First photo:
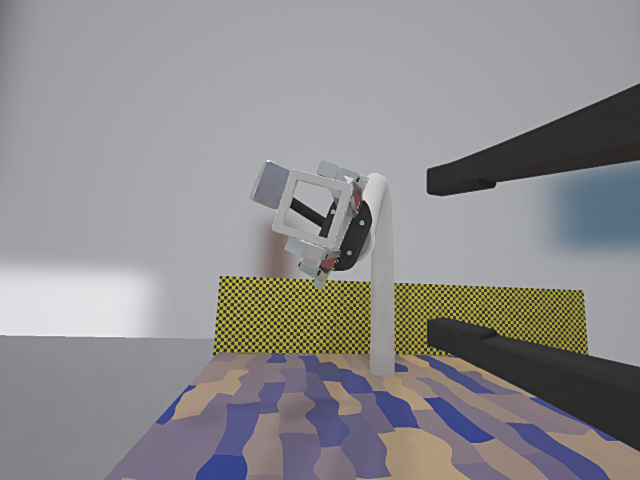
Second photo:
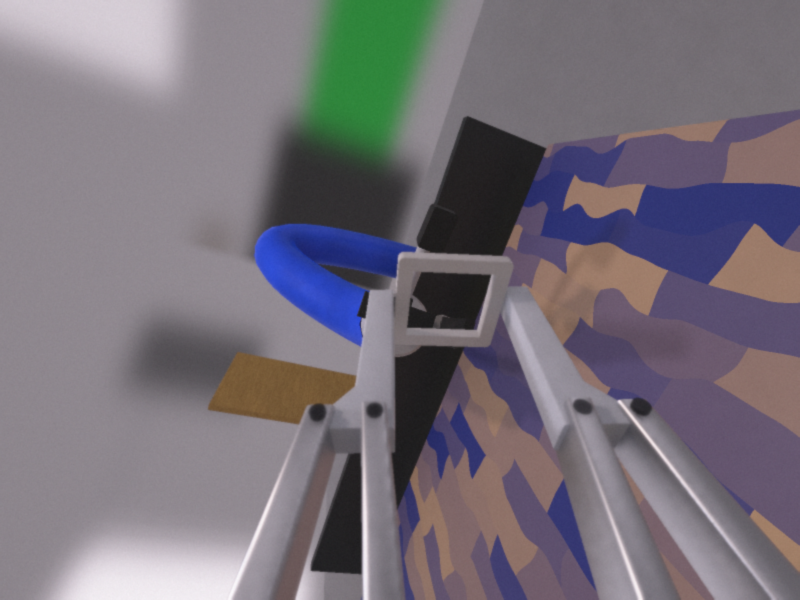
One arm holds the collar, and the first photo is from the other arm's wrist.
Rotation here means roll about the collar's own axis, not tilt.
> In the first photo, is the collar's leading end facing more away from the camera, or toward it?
toward
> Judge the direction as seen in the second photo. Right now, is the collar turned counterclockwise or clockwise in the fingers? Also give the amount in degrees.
5° clockwise
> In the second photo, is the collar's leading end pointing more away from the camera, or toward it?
away
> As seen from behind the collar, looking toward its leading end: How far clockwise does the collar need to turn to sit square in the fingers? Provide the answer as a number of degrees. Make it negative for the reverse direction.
-5
